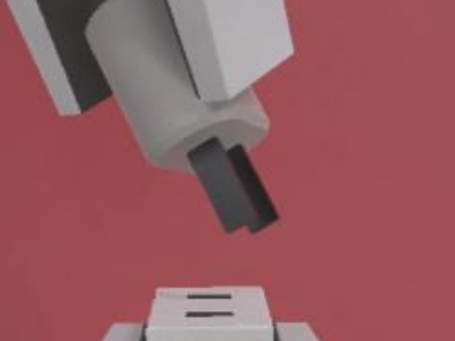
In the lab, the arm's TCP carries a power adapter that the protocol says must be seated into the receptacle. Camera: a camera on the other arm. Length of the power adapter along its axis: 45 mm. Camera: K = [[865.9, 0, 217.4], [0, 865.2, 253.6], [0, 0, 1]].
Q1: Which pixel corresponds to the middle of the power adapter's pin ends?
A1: (255, 226)
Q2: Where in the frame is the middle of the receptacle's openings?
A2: (209, 305)
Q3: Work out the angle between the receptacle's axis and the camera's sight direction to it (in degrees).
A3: 76
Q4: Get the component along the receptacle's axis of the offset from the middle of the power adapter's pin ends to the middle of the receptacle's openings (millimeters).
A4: 14
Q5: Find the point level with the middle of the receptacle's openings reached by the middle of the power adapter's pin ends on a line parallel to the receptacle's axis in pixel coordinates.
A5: (254, 302)
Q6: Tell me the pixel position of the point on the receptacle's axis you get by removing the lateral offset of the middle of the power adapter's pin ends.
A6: (209, 228)
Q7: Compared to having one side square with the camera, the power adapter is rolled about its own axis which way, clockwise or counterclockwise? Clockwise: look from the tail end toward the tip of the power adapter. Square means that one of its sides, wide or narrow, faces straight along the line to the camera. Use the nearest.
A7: clockwise
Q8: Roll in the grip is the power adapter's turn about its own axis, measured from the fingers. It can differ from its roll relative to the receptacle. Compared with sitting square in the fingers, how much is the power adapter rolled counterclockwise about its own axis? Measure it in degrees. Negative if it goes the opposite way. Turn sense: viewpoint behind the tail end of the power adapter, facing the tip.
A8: 21
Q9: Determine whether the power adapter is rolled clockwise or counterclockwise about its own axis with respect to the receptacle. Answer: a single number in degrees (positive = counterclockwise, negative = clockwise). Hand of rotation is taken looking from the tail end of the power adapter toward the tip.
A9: -19
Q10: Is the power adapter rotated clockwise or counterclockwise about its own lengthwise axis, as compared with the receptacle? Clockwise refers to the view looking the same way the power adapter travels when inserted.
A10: clockwise
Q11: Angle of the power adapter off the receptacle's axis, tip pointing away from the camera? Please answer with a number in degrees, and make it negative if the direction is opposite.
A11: -21
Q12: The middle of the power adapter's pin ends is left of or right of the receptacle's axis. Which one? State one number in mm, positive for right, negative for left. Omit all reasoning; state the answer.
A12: 8
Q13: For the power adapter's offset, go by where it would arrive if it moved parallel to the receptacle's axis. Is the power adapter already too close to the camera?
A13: No
